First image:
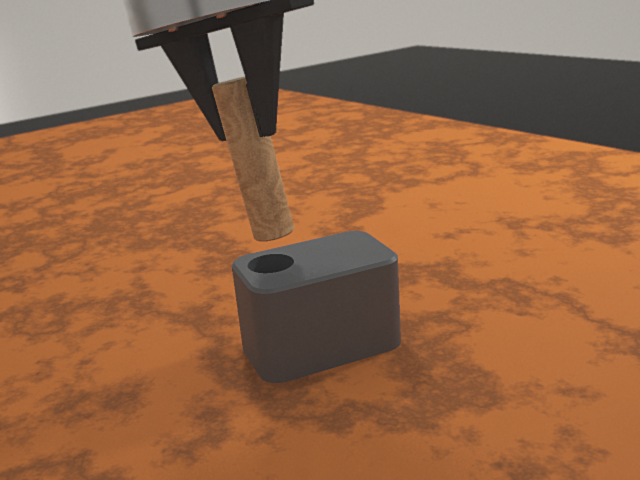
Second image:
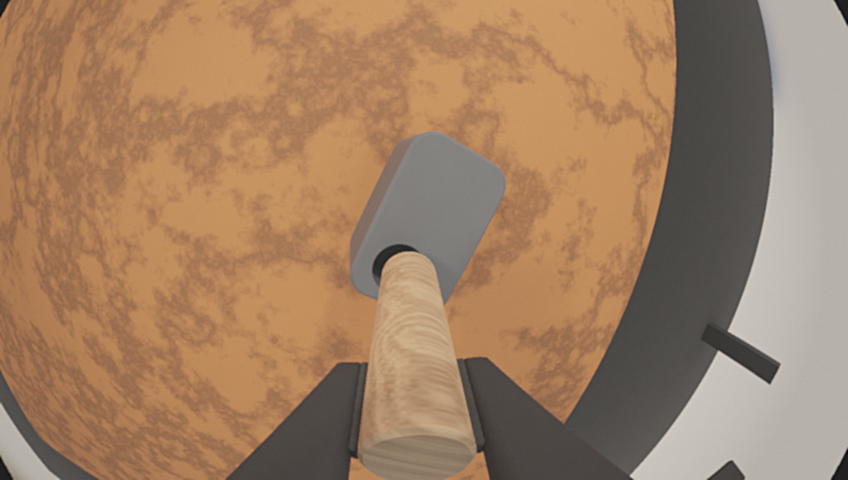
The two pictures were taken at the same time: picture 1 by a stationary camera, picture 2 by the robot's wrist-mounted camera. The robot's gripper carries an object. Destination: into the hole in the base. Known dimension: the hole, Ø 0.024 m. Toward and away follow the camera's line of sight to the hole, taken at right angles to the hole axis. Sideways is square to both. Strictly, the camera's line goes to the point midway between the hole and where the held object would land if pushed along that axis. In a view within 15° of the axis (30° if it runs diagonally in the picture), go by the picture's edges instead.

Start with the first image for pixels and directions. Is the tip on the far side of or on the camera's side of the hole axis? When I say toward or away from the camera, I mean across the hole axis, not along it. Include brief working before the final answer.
The first image: tip at (274,234), hole at (270,263)
The second image: tip at (408,276), hole at (398,269)
Let g be the gap along the axis, d the offset away from the first image's camera, and s the offset to the right in the first image
s ≈ 3.5 mm
In the first image it looks 14.2 mm out along the axis: 0.92 g + 0.4 d = 14.2
In the second image it looks 3.8 mm out along the axis: 0.4 g - 0.82 d - 0.4 s = 3.8
Solving: g = 15.0 mm, d = 1.0 mm
Final answer: far side
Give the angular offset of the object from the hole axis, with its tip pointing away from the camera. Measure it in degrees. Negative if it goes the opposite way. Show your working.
If it were straight, the object would be seen about 69° from end-on
It's seen about 74° from end-on
Its tail end leans 74 - 69 = 5° away from the camera, so its tip points towards the camera
Final answer: -5
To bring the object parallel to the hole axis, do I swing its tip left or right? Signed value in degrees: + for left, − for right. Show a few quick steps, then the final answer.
Tip at (274,234)
50 mm back along its center line: (248,139)
If it were straight, that would be at (264,138)
The difference has a component of 15.3 px left
At about 2.07 px/mm, that's 15.3 / 2.07 = 7.4 mm
Its tail end leans asin(7.4 / 50) = 9° that way, so its tip points right
Final answer: 9
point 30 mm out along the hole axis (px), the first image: (264,208)
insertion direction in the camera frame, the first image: [0.08, 0.92, 0.38]
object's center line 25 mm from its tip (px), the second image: (410,309)
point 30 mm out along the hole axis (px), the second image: (412,300)
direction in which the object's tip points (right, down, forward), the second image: [-0.06, -0.31, 0.95]
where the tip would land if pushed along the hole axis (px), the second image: (402,262)
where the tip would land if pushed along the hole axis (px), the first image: (277,261)
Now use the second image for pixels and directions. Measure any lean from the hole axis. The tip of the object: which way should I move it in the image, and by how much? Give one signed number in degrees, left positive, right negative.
10°
